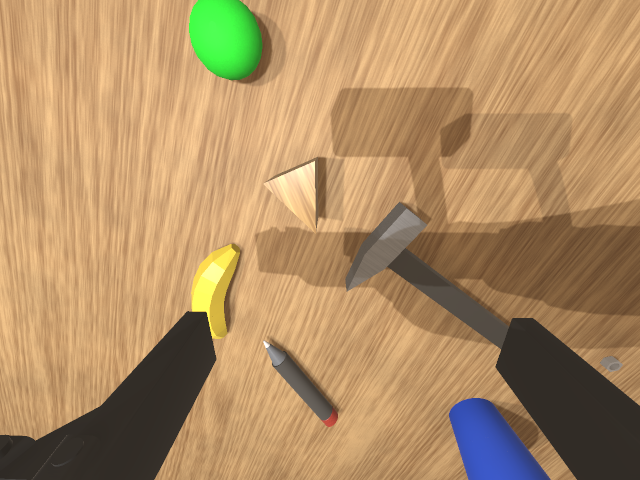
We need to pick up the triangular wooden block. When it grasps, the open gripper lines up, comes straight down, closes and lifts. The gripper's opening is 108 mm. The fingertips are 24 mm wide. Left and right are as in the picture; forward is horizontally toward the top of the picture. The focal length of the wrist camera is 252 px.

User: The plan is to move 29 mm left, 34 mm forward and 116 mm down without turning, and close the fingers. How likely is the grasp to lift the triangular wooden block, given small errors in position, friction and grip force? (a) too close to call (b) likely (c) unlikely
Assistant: b

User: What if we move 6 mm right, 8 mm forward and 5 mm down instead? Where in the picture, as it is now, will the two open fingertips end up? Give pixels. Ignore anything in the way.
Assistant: (228, 312) and (516, 318)

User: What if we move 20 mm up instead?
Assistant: (184, 384) and (546, 395)
